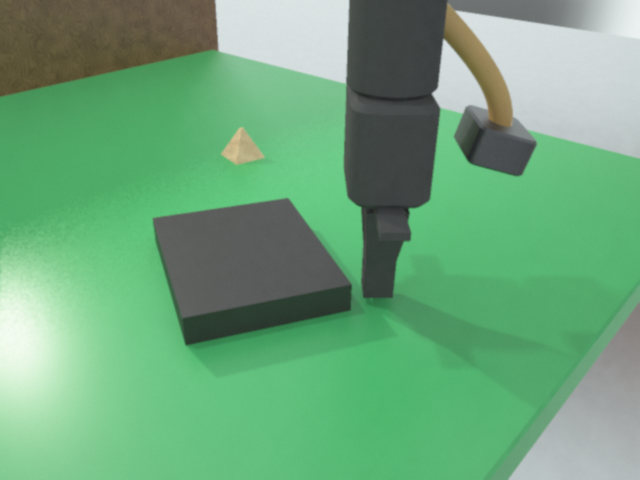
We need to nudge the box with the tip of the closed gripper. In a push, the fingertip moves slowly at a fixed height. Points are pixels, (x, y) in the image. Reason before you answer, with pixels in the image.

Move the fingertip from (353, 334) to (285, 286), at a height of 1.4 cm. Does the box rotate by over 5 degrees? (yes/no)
Center of mass: (244, 260)
Looking along the push, its line passes 0.1 cm left of the center of mass.
That leaves almost no lever to turn it.
Answer: no
